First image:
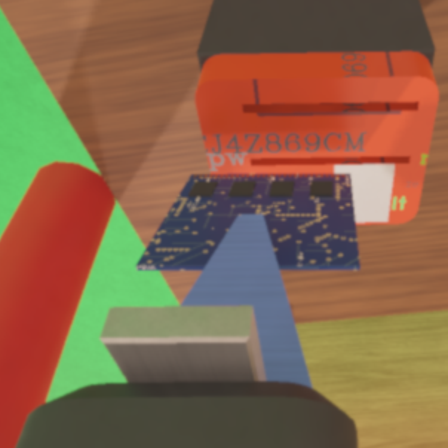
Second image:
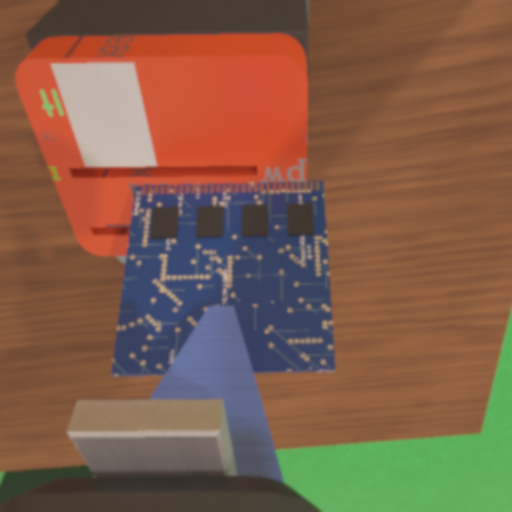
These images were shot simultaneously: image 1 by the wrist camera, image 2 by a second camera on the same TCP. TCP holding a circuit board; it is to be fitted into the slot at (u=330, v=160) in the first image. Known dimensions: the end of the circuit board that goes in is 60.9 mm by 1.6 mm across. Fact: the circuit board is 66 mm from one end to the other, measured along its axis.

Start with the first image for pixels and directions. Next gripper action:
Tilt the circuit board's back end 2.0° to the right and 16.8° away from the viewer, pivoting on its leading end. Move the circuit board 22.8 mm to the right and 1.3 mm toward the viewer. Then slide it straight in.
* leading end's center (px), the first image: (270, 175)
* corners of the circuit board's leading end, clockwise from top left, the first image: (194, 173), (348, 173), (347, 177), (194, 177)
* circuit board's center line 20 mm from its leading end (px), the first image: (265, 197)
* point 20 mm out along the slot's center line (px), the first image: (331, 194)
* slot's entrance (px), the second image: (163, 171)
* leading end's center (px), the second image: (229, 184)
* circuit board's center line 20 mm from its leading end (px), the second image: (228, 234)
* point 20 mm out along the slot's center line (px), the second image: (153, 205)
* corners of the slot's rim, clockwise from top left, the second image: (68, 167), (257, 165), (257, 175), (72, 178)
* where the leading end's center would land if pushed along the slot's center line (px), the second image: (231, 171)
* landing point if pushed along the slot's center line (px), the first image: (272, 161)
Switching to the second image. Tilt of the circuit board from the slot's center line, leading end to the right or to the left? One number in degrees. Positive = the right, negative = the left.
-6.7
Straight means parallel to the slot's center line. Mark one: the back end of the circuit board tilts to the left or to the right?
right
